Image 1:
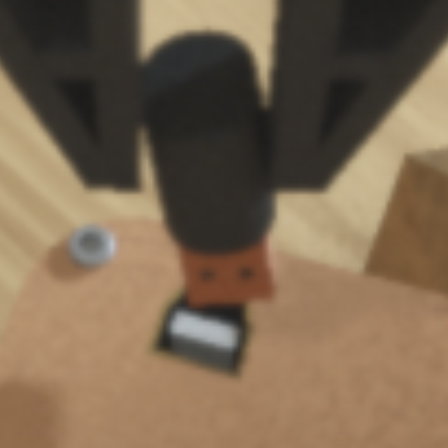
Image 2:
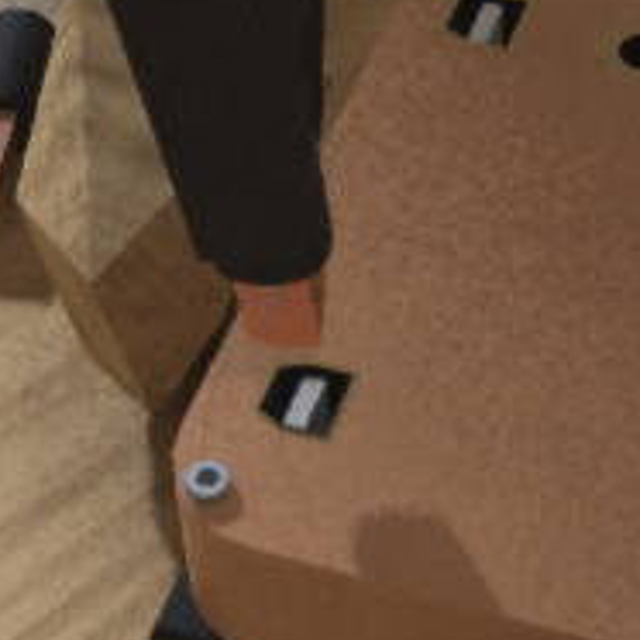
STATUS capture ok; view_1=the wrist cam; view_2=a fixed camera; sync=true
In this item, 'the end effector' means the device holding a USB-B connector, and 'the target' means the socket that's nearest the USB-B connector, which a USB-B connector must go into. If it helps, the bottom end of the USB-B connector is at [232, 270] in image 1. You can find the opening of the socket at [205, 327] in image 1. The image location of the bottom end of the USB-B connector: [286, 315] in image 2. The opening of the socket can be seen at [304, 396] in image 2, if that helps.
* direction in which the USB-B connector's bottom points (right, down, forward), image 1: [0.15, 0.53, 0.84]

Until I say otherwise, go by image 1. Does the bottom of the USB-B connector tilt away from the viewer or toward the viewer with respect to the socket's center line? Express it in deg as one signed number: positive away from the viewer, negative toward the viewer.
-2

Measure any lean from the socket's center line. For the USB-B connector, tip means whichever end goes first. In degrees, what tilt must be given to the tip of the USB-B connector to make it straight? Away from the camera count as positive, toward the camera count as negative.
+2°

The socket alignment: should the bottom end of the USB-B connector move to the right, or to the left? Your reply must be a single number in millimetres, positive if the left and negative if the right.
2.1

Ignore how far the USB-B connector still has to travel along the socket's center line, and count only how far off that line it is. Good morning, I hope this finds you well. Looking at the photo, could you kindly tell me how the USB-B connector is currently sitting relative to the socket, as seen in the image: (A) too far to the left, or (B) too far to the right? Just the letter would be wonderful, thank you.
B
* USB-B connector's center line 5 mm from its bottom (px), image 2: [280, 286]
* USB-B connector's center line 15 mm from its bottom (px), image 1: [217, 184]

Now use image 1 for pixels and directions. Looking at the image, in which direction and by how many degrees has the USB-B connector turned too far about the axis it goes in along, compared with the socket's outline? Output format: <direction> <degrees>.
counterclockwise 16

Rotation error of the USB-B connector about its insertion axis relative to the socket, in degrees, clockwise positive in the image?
-16
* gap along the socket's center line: 9.8 mm
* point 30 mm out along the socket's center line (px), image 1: [215, 172]

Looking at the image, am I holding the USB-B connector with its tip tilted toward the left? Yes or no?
No

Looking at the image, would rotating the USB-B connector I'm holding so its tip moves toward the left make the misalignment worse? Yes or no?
No

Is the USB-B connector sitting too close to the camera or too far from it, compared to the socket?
Too far

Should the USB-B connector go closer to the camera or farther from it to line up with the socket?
Closer
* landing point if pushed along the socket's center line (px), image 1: [228, 315]
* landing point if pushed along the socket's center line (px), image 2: [292, 379]
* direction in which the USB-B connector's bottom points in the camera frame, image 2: [0.09, 0.58, 0.81]

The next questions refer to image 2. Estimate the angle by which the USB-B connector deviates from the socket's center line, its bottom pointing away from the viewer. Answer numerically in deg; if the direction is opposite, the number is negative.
7
